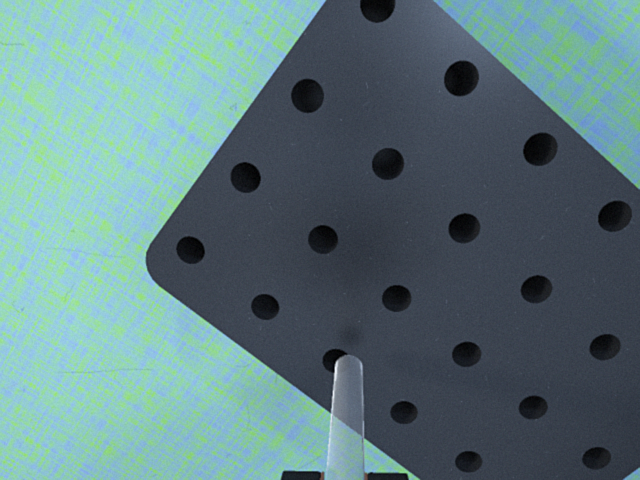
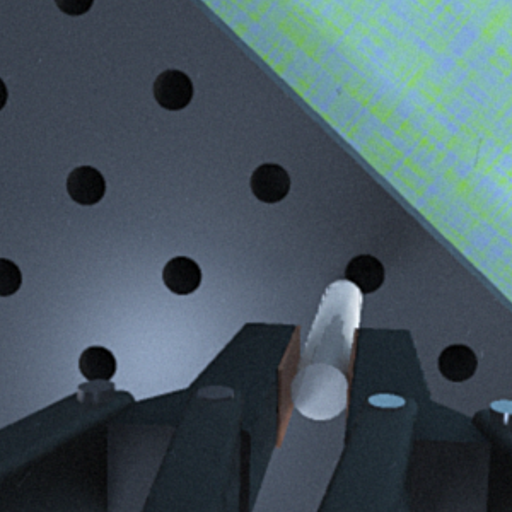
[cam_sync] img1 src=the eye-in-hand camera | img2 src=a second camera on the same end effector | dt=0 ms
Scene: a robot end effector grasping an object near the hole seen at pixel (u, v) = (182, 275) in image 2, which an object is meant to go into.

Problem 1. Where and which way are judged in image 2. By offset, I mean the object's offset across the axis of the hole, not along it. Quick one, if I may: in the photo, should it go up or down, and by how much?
Up, 3 mm
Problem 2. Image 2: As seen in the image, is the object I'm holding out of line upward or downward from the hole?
downward
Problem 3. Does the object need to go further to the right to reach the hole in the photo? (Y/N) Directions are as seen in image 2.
N
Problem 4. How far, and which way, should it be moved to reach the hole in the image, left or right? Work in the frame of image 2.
44 mm left
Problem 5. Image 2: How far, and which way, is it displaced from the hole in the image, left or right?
44 mm right
